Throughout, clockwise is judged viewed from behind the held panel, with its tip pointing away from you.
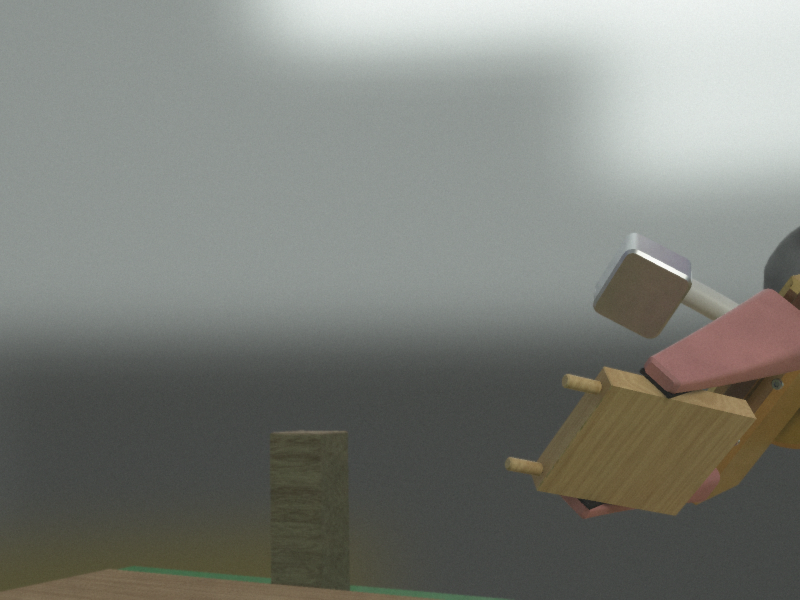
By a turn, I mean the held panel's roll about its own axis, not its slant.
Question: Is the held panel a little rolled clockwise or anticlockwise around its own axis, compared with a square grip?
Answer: anticlockwise
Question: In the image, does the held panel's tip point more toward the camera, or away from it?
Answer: toward
